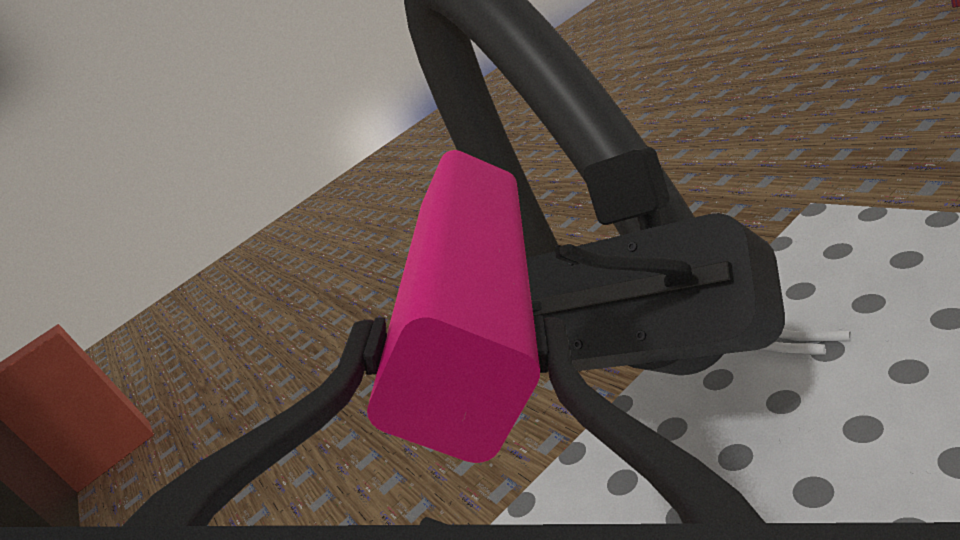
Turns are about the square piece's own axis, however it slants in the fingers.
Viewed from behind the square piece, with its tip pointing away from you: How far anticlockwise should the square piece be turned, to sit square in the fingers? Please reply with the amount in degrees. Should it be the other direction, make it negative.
25
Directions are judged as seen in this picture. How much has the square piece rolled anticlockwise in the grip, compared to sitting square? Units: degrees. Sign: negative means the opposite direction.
-25
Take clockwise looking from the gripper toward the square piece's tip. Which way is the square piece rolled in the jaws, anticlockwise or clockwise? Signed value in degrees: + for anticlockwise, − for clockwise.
-25
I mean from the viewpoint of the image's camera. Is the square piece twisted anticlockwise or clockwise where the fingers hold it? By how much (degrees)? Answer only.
clockwise, 25°
